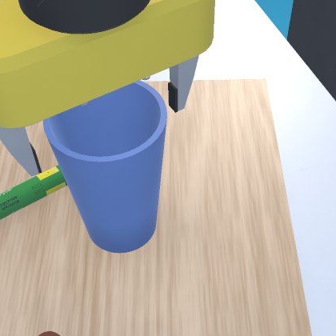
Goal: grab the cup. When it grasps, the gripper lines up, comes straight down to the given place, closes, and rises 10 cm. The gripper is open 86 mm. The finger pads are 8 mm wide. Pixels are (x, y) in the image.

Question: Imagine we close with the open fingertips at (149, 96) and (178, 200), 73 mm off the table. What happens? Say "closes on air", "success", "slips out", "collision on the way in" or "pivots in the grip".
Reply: slips out
